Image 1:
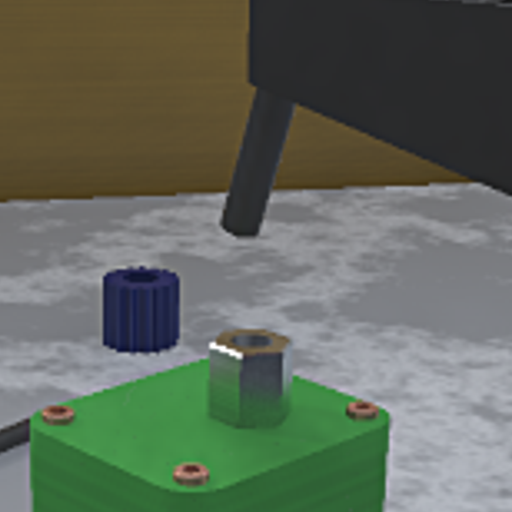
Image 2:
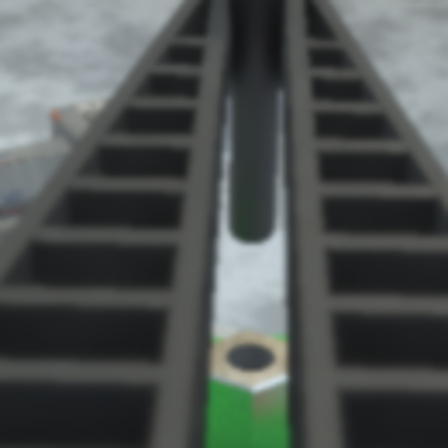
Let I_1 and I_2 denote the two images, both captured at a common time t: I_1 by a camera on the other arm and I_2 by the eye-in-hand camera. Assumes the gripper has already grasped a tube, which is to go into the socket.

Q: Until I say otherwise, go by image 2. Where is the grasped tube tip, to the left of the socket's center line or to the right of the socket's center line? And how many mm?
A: 0 mm
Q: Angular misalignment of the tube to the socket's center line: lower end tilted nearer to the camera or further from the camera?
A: further
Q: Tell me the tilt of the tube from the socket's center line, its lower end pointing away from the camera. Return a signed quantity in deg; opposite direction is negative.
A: +19
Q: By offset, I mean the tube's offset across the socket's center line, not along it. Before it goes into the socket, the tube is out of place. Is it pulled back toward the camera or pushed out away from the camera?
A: Pushed out
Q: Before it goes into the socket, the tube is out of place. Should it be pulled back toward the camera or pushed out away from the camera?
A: Pulled back
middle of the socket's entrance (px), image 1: (251, 340)
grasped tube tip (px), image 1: (239, 227)
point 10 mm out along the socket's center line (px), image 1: (253, 283)
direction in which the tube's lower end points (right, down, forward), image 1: [-0.22, 0.77, 0.60]
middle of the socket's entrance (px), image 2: (250, 357)
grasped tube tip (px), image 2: (251, 226)
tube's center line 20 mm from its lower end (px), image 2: (254, 122)
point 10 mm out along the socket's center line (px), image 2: (251, 296)
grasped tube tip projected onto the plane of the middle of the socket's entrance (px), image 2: (249, 342)
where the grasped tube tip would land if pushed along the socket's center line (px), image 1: (236, 335)
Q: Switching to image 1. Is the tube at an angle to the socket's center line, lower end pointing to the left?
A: yes
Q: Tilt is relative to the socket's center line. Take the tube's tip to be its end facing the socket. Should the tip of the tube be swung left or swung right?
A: It should be swung right.
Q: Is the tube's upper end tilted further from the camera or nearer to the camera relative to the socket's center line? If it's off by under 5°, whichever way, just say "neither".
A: nearer
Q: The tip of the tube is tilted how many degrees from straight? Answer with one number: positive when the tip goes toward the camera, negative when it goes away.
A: -14°
